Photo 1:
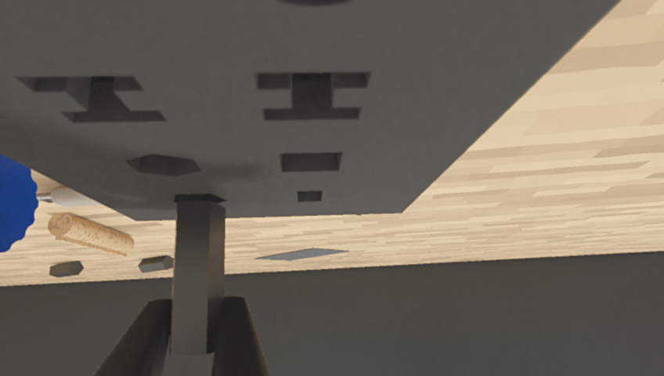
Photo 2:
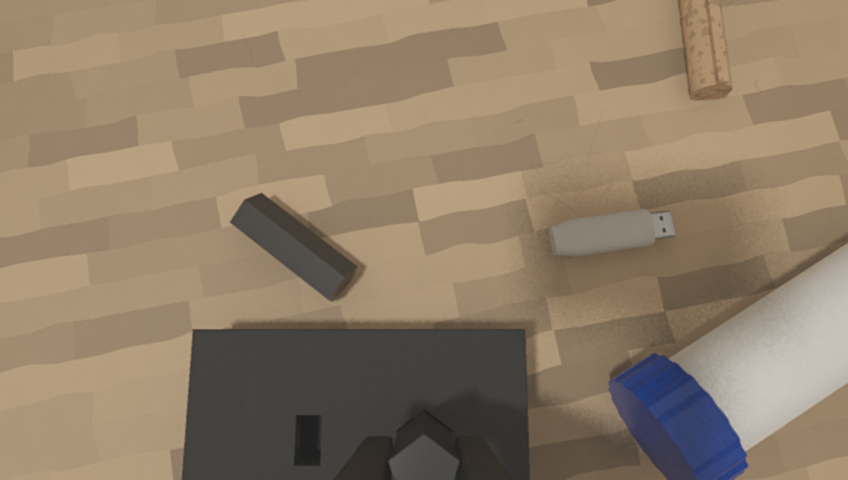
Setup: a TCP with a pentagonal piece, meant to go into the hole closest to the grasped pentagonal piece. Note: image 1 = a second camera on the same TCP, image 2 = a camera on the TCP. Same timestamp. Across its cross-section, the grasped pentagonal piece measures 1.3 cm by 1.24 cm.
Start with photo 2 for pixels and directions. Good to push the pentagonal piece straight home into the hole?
Yes. It's lined up and straight, so guide it straight in.
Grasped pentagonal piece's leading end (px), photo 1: (199, 206)
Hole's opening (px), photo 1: (198, 199)
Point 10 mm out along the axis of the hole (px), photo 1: (197, 237)
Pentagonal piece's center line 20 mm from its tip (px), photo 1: (196, 284)
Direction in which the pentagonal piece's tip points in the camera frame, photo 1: [-0.04, -0.97, 0.25]
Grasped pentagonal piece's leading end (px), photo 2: (423, 440)
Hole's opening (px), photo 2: (424, 440)
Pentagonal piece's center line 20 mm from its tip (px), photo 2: (423, 456)
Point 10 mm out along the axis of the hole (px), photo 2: (424, 447)
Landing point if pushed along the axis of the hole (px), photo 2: (423, 439)
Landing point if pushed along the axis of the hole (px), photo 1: (199, 199)
